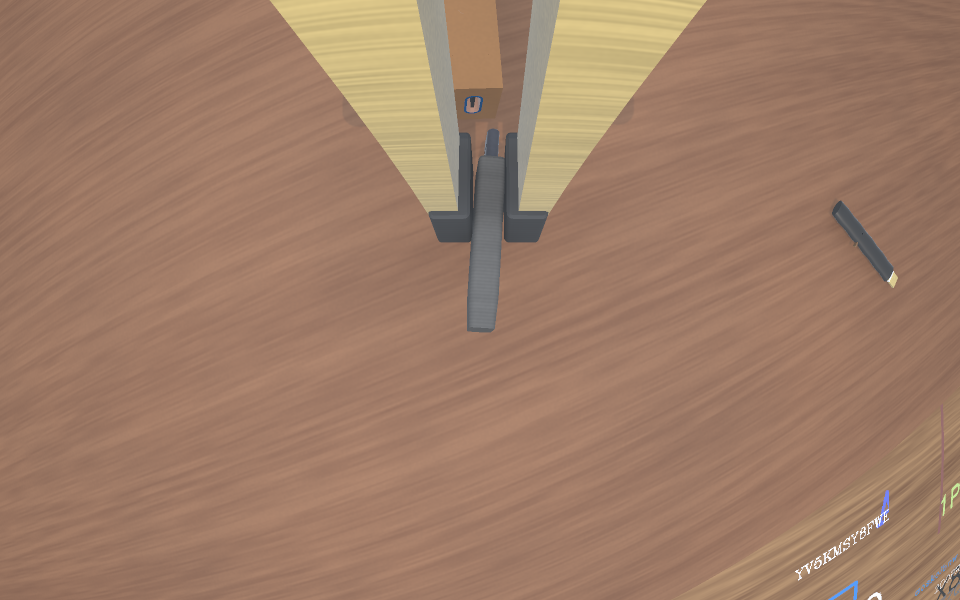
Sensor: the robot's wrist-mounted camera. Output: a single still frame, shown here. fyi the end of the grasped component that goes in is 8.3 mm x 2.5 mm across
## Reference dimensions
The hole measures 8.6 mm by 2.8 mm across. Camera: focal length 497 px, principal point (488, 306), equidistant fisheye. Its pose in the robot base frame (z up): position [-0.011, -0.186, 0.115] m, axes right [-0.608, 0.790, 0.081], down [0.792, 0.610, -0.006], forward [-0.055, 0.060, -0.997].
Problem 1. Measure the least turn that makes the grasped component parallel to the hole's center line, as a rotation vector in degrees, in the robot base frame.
[-5, 5, 8]
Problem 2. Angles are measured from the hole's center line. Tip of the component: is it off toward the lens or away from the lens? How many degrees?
Away from the lens, 8°
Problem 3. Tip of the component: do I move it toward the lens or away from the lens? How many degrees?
Toward the lens, 8°
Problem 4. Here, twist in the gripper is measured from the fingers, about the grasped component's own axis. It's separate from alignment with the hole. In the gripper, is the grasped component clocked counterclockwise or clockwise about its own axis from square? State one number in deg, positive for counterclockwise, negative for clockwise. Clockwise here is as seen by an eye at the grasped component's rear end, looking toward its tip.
-5
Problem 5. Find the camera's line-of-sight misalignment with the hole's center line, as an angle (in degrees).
67°
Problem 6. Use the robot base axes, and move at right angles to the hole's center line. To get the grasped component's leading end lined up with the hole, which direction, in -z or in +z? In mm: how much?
-z, 0.1 mm
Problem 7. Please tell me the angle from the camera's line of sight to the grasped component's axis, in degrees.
63°
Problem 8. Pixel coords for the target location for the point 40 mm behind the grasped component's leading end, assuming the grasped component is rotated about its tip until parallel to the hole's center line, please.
(505, 326)
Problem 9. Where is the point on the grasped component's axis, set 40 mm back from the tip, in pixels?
(480, 325)
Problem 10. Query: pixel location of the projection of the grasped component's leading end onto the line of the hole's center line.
(475, 137)
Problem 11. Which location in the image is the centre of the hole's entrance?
(473, 104)
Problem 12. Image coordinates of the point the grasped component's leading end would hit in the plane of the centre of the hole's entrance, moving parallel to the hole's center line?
(489, 104)
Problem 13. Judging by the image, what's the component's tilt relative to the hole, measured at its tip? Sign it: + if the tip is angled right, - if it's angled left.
7°
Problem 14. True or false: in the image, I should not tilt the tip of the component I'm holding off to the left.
False
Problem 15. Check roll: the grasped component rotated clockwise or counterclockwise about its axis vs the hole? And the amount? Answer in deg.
Clockwise, 1°
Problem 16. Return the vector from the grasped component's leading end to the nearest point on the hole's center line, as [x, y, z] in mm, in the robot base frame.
[2.3, -2.7, -0.1]
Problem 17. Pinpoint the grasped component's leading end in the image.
(492, 137)
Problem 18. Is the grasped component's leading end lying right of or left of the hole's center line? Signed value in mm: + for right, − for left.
3.5
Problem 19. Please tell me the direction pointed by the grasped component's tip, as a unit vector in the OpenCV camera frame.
[0.06, -0.99, 0.14]
